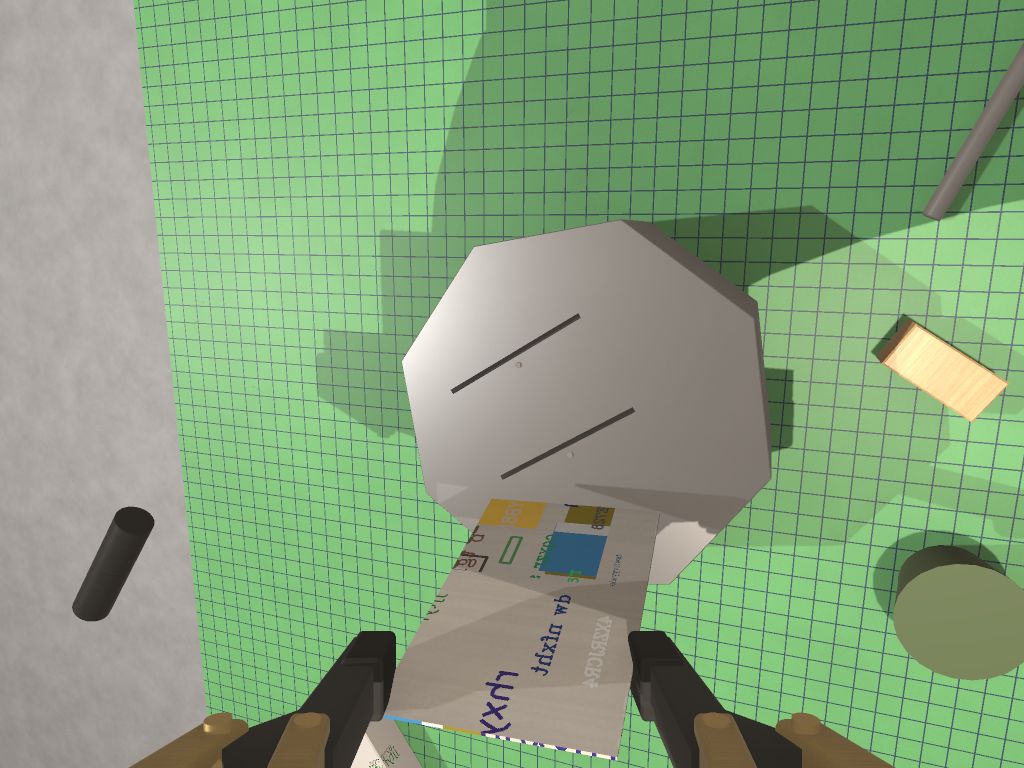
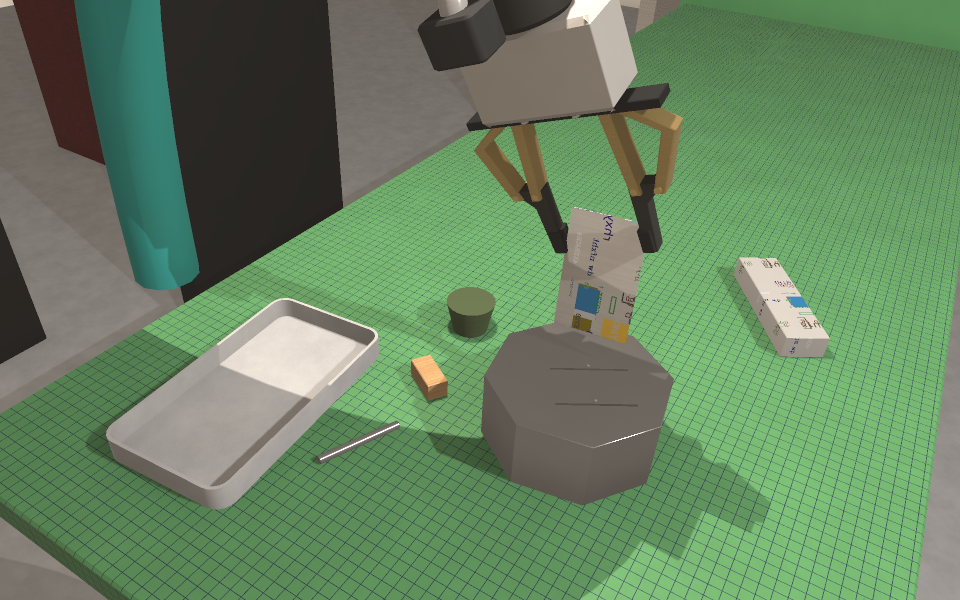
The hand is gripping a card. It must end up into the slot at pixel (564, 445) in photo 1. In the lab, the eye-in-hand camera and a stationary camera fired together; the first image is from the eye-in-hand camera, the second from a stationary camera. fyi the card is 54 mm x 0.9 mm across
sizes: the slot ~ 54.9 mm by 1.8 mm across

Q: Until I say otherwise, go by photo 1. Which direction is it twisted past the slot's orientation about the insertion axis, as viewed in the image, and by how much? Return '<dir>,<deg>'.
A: clockwise,30
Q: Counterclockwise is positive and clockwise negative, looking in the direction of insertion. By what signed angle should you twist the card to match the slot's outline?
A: +30°
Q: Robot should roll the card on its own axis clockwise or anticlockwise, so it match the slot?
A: anticlockwise
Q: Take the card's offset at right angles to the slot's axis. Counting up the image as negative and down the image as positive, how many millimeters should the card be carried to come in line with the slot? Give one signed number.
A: -13.0 mm
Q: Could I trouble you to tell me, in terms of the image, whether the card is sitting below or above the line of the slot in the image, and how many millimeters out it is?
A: Below, 13.0 mm
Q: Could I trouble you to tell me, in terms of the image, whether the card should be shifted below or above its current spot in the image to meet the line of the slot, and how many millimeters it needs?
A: Above, 13.0 mm
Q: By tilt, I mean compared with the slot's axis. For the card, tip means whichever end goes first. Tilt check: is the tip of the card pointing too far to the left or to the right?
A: left
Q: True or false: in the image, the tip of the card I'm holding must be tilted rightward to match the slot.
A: True
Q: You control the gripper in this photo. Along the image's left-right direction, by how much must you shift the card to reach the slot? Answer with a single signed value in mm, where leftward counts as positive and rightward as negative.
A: +8.6 mm
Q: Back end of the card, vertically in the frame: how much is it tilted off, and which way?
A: 12°, down
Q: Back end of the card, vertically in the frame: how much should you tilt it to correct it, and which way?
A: 12°, up
